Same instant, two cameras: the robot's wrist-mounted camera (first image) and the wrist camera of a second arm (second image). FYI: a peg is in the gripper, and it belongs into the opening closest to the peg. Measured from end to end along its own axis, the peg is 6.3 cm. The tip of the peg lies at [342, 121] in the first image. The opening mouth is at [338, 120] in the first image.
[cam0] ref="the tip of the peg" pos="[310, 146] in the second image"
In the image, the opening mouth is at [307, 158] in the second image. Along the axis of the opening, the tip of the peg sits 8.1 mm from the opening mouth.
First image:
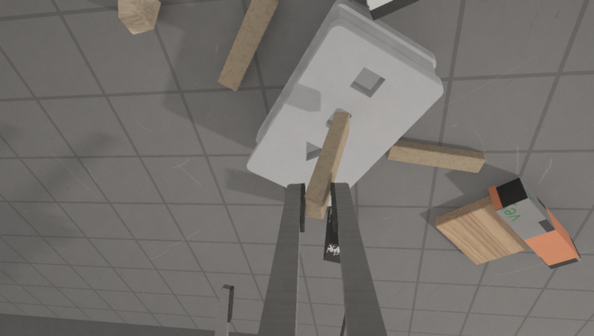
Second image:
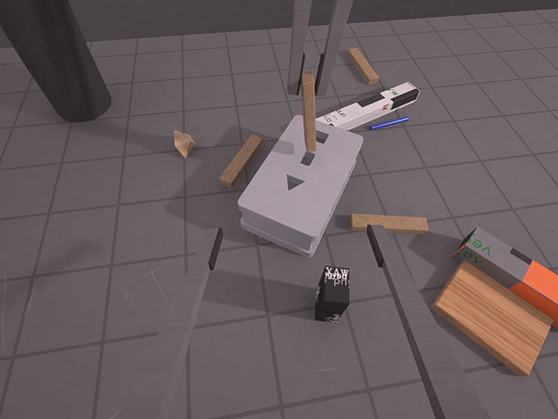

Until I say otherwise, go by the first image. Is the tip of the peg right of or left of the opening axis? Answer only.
right

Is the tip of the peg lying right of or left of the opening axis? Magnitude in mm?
2 mm right

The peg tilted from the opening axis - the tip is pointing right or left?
right

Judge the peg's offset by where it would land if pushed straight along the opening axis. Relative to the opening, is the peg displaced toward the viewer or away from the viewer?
Toward the viewer

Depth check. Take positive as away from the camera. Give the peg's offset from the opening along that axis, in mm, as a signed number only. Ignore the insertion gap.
-5

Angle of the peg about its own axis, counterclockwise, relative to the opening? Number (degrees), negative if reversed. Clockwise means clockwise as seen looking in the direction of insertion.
32

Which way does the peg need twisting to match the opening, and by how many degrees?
Clockwise, 32°

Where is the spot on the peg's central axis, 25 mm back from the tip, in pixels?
[332, 150]

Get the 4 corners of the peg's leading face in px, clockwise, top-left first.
[336, 111], [348, 113], [348, 131], [336, 129]

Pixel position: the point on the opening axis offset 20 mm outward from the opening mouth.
[336, 143]

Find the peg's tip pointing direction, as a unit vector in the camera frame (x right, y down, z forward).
[0.27, -0.65, 0.71]

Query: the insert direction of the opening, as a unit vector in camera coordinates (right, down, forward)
[0.13, -0.68, 0.72]

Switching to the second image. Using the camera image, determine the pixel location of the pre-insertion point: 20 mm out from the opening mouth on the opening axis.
[309, 140]

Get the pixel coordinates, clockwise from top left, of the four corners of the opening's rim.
[305, 150], [316, 154], [309, 166], [298, 162]

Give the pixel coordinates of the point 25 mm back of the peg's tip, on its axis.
[309, 122]

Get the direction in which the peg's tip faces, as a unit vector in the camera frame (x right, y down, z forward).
[0.13, 0.54, 0.83]

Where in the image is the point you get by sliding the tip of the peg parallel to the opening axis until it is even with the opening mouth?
[309, 153]

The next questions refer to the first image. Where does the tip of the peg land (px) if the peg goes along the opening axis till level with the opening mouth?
[343, 112]
